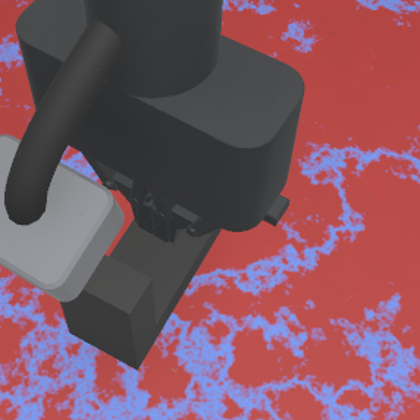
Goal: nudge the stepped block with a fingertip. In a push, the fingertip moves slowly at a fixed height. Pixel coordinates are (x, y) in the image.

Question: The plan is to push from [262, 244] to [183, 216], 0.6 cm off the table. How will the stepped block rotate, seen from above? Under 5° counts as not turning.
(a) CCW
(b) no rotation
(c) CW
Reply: a
